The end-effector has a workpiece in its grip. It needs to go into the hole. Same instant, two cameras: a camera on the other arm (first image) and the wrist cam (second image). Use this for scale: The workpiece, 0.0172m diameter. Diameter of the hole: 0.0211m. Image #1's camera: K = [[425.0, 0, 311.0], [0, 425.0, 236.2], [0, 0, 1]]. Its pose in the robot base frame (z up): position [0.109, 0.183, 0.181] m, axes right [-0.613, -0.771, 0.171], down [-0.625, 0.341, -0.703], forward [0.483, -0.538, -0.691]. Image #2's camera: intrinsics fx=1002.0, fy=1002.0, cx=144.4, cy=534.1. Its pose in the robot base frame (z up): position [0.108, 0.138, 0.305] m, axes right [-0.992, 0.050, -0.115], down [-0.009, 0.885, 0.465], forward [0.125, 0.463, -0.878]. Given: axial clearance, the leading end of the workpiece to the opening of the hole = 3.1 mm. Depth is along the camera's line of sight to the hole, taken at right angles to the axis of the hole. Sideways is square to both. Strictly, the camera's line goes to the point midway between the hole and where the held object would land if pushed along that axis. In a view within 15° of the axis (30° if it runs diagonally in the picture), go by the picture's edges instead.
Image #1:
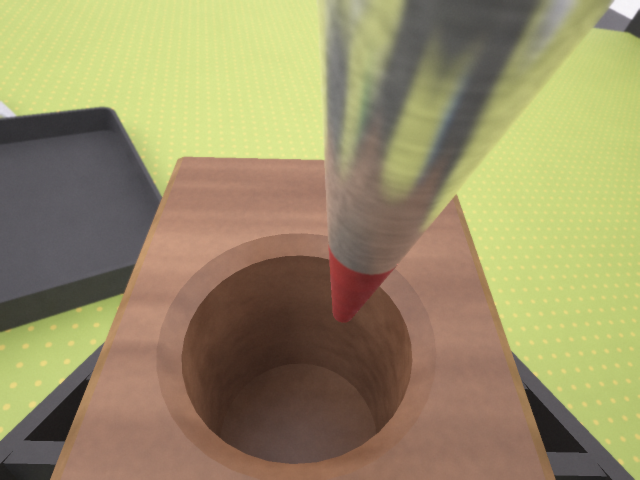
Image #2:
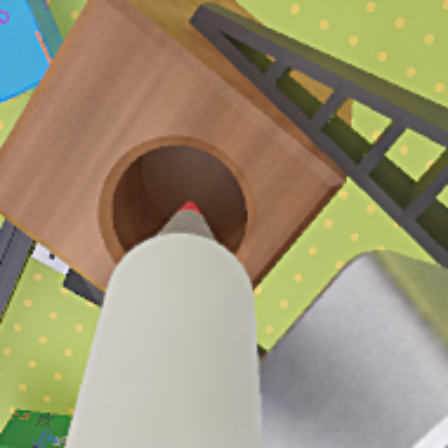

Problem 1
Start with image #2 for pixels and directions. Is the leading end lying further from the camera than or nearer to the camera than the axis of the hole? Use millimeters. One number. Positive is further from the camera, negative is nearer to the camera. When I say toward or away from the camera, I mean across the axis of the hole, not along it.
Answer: -4

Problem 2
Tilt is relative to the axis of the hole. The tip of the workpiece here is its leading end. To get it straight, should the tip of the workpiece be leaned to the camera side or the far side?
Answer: Lean it 4° to the camera side.

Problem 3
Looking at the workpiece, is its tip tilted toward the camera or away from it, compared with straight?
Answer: away

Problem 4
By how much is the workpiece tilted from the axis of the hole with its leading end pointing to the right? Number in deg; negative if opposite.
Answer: -6

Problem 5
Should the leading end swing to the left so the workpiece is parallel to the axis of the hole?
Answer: No

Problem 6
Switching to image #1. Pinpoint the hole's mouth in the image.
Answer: (297, 330)

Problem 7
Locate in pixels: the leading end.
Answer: (342, 313)

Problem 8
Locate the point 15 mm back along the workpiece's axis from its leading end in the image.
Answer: (385, 184)

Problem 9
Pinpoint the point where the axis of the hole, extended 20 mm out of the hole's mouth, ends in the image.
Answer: (295, 139)

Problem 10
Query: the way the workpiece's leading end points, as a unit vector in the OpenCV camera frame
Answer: [-0.11, 0.63, 0.77]

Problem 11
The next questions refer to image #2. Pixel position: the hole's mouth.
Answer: (176, 219)

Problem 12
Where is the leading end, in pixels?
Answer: (189, 207)

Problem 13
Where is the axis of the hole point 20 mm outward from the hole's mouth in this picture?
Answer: (153, 268)

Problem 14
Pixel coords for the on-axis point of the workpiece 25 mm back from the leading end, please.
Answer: (183, 266)

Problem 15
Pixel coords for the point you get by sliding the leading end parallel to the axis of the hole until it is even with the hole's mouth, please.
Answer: (192, 200)

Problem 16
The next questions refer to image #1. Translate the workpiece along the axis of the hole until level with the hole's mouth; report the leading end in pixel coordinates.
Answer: (340, 333)
